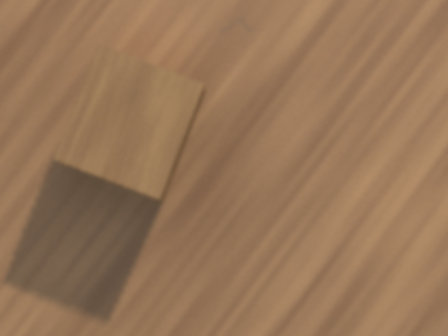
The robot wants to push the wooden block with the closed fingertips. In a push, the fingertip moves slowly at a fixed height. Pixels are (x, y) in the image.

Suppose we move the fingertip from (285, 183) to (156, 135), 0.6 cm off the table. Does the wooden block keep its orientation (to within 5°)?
Yes.
